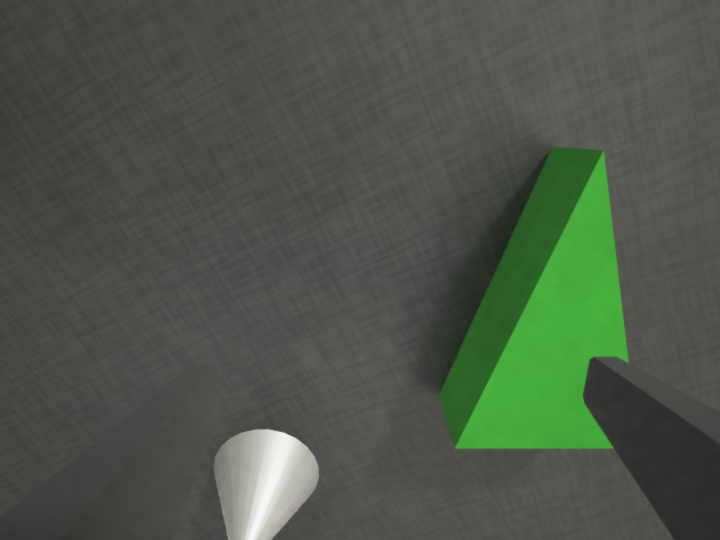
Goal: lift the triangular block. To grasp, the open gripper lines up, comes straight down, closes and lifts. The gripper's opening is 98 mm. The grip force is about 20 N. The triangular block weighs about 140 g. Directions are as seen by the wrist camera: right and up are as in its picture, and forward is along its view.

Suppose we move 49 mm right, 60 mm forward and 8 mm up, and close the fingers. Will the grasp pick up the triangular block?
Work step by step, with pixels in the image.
Open fingertips: (385, 325) and (619, 320)
Their height above the table: 14 mm
Way in: clear.
The fingers overlap it by 21 mm from their tips.
Width at the pads: 51 mm
Once gripped, the pads press on it about 20° from head-on.
Weight: about 140 g
Center of mass: (542, 342), 8 mm horizontally from the middle of where it's gripped
The pads can hold that.
Answer: Yes
